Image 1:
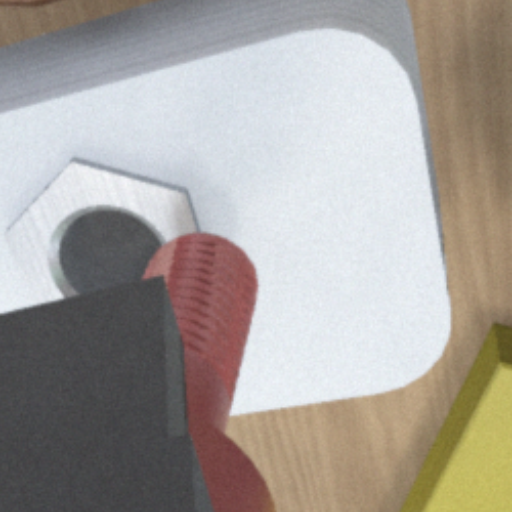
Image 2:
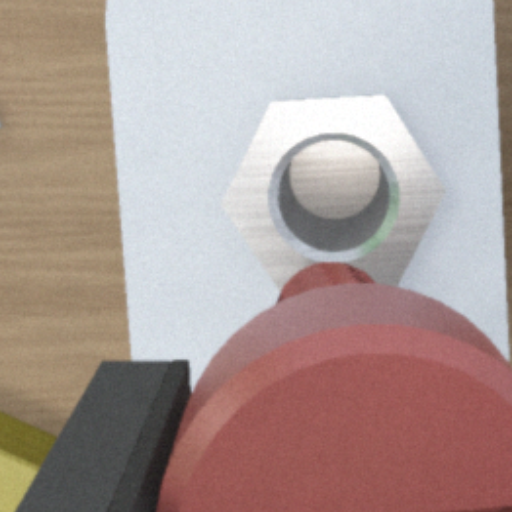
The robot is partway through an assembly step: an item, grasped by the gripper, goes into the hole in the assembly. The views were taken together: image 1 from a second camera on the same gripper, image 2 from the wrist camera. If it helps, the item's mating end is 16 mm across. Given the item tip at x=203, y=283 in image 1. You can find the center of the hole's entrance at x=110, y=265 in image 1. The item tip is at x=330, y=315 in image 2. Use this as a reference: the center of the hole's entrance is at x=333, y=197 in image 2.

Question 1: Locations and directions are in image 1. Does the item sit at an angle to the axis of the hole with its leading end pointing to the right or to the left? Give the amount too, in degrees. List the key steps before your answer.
Leading end at x=203, y=283
10 mm back along its center line: x=191, y=317
If it were straight, that would be at x=192, y=321
The difference has a component of 2.4 px to the left
At about 7.63 px/mm, that's 2.4 / 7.63 = 0.3 mm
Its tail end leans asin(0.3 / 10) = 2° that way, so its leading end points to the right
Final answer: 2° right
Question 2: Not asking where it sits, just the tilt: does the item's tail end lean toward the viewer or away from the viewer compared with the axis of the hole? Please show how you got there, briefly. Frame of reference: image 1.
If it were straight, the item would be seen about 31° from end-on
It's seen about 28° from end-on
Its tail end leans 31 - 28 = 3° toward the viewer, so its leading end points away from the viewer
Final answer: Toward
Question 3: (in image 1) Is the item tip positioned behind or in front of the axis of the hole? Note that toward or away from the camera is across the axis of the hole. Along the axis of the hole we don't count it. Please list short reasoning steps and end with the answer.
Leading end at x=203, y=283, hole at x=110, y=265
Gap along the axis ≈ 8.6 mm
Pushed straight in, it lands at x=211, y=253
Its miss has a component of 45.6 px toward the viewer
Scale that way ≈ 5.98 px/mm
Offset = 45.6 / 5.98 = 7.6 mm
Final answer: In front
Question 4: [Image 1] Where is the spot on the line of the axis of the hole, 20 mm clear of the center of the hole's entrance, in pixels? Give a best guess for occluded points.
x=79, y=337
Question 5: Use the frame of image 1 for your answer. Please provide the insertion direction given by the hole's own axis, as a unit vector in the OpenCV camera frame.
[0.18, -0.63, 0.76]
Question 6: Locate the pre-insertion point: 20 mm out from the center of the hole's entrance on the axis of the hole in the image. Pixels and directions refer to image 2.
x=333, y=216
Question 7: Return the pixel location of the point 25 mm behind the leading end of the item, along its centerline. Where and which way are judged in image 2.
x=340, y=367
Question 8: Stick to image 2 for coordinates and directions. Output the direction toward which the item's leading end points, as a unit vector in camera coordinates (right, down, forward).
[-0.08, -0.07, 0.99]
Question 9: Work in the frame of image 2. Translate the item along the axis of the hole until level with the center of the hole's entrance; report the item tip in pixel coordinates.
x=330, y=301
